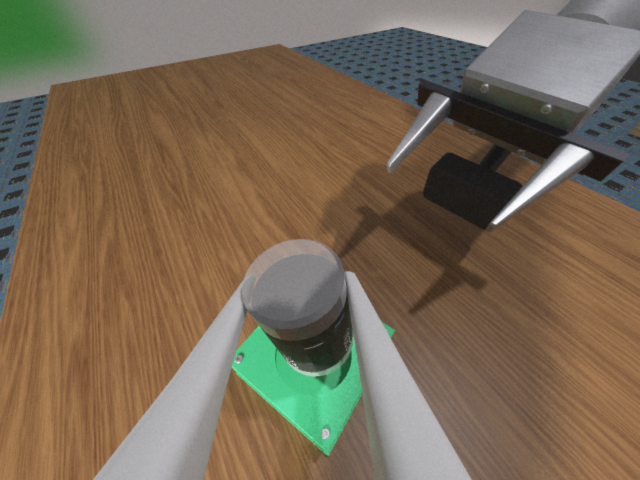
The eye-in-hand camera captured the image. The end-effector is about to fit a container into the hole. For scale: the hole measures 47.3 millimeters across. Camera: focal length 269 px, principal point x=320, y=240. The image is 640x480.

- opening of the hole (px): x=313, y=352
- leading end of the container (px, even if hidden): x=317, y=338
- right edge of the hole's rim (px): x=351, y=347
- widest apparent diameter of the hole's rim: 80 px
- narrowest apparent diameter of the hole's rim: 76 px
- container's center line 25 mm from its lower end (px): x=309, y=318
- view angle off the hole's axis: 19.4°
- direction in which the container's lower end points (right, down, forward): [0.15, 0.65, 0.75]
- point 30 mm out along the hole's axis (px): x=310, y=332
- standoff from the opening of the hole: 22.0 mm
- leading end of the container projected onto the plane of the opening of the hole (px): x=318, y=352

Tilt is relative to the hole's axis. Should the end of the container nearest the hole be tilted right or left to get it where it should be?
left

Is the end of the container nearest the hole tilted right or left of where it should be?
right

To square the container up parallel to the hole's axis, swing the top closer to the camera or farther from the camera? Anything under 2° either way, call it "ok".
ok

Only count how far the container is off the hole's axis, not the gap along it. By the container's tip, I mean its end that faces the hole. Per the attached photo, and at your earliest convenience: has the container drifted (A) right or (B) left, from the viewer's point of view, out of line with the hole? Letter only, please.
A

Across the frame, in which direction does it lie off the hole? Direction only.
right
